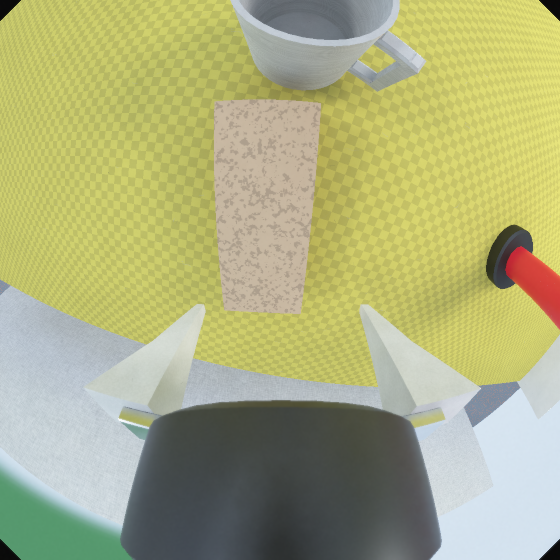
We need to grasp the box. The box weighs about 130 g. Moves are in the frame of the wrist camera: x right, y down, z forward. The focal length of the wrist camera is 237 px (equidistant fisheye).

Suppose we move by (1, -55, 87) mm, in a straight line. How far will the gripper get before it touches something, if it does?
About 64 mm
